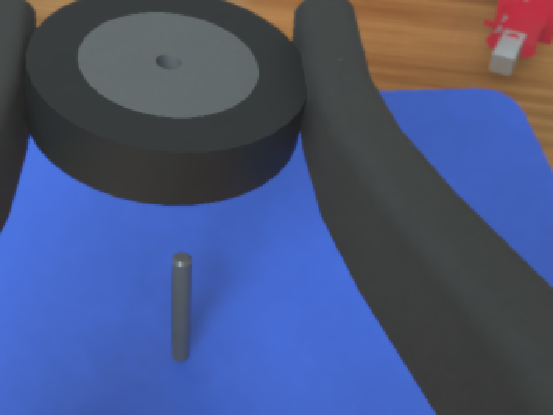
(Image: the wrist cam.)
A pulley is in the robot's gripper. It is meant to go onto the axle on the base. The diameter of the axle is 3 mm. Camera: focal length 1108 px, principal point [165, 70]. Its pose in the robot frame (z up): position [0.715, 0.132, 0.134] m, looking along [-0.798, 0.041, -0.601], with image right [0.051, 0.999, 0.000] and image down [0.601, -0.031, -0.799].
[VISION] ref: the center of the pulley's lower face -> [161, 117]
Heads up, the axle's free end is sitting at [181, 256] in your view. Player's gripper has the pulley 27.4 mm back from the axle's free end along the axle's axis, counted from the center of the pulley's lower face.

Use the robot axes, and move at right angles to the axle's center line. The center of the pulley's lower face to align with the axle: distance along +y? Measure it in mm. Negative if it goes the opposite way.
3.0

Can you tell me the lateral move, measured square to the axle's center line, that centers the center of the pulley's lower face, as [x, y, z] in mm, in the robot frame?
[-0.6, 3.0, 0.0]

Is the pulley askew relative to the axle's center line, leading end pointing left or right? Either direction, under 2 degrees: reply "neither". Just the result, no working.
left

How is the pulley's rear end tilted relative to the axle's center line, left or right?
right

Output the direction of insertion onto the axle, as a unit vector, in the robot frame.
[0.00, 0.00, -1.00]

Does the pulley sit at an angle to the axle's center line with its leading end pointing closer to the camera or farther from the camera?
closer

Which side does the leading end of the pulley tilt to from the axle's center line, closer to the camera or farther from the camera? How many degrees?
2 degrees closer

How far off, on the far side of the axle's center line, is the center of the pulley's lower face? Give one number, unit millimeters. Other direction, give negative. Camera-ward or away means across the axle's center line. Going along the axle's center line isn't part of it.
-0.7

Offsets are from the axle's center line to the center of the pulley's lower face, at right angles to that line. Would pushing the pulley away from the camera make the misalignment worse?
No

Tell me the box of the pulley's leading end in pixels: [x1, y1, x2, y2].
[24, 40, 297, 210]

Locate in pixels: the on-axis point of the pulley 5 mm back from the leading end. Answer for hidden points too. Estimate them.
[165, 86]

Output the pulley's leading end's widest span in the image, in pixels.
273

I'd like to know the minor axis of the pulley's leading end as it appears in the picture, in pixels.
167

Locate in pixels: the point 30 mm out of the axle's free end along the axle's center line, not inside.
[184, 98]

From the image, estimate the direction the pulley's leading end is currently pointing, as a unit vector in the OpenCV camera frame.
[-0.10, 0.81, 0.57]

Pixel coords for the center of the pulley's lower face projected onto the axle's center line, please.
[183, 113]

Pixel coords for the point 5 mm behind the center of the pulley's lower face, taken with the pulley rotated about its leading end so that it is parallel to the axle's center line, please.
[161, 87]

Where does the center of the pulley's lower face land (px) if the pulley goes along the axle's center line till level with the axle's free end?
[162, 260]

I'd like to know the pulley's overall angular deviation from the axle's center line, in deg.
6
